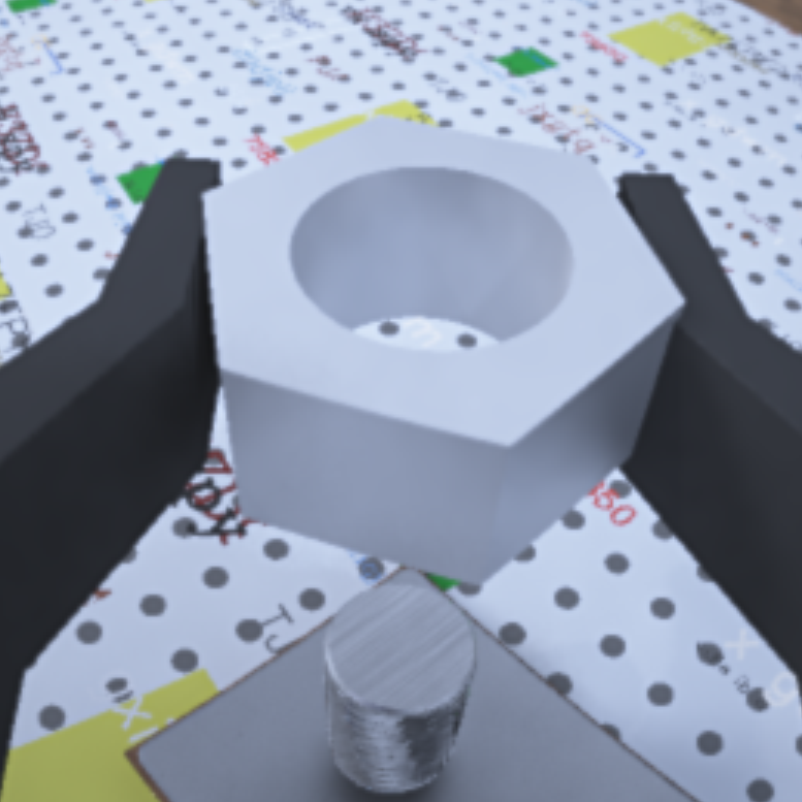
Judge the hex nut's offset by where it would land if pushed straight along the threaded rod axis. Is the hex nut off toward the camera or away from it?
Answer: toward

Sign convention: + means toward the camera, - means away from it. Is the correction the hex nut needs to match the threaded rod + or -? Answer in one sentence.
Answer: The correction is -.

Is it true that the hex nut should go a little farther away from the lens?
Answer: Yes

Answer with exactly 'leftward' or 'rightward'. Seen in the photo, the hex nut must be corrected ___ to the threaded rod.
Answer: rightward

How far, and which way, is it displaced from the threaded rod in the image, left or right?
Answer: 0.8 mm left
